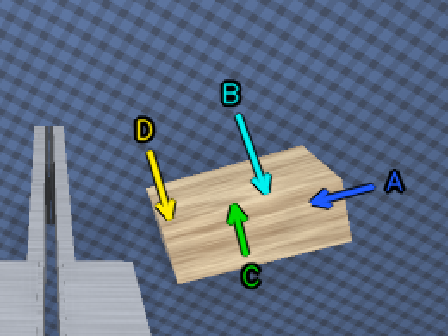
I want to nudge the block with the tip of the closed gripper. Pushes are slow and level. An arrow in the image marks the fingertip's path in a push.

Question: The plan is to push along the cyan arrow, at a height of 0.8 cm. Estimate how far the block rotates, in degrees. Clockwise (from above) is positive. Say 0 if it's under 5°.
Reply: 30

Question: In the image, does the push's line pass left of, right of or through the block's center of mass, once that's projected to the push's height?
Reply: Right of it

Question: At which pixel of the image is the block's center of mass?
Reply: (241, 212)

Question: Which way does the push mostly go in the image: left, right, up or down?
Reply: down

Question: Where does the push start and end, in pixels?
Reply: From (238, 116) to (265, 191)
